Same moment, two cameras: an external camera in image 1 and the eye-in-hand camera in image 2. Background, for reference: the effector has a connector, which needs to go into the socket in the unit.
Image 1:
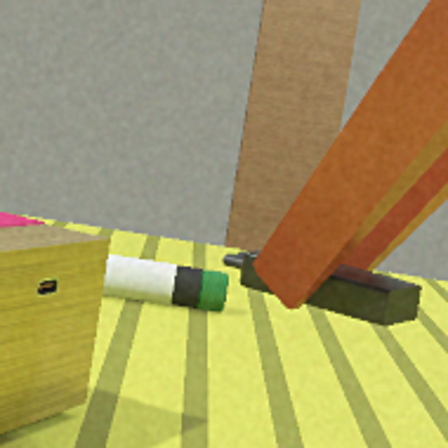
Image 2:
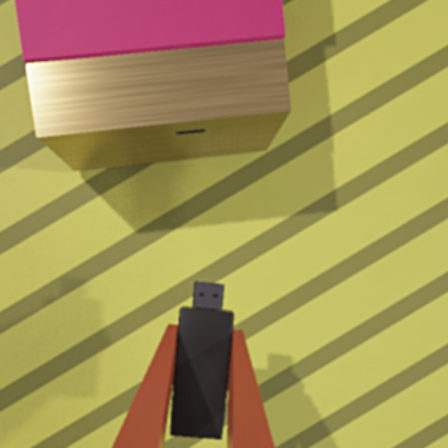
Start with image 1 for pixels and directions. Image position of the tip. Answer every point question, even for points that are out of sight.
(232, 258)
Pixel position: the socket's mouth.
(48, 286)
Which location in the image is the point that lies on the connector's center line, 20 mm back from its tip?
(311, 280)
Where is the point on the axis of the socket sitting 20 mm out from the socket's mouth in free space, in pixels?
(124, 305)
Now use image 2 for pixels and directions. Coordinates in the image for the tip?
(209, 282)
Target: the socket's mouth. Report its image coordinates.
(190, 131)
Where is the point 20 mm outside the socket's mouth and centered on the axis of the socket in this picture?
(199, 200)
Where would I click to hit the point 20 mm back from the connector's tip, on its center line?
(202, 356)
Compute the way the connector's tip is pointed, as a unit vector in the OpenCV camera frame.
[0.09, -0.99, -0.08]
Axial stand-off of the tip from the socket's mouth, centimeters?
4.40 cm
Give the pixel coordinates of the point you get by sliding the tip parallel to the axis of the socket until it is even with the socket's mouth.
(189, 113)
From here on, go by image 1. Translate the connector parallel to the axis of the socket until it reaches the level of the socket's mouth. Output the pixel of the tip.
(57, 220)
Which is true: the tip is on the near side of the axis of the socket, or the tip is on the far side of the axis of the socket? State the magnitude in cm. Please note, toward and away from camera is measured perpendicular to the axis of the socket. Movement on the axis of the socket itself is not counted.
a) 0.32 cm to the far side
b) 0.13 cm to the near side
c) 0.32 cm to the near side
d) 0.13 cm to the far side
c
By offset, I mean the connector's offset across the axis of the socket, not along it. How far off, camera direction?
3.2 mm too close to the camera.
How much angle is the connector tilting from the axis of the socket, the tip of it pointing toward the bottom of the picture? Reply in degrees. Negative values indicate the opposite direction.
-3
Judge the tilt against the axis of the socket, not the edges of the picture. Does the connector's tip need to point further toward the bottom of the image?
Yes
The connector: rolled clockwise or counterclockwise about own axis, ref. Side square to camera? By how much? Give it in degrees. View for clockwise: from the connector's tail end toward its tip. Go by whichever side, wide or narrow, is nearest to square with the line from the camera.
Unclear from this view: somewhere between 1° counterclockwise and 30° counterclockwise. I'd look again from closer, or from another side.
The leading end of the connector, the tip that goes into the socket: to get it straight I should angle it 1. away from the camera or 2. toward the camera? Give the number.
2
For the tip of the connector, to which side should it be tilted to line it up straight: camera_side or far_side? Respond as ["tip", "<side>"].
["tip", "camera_side"]
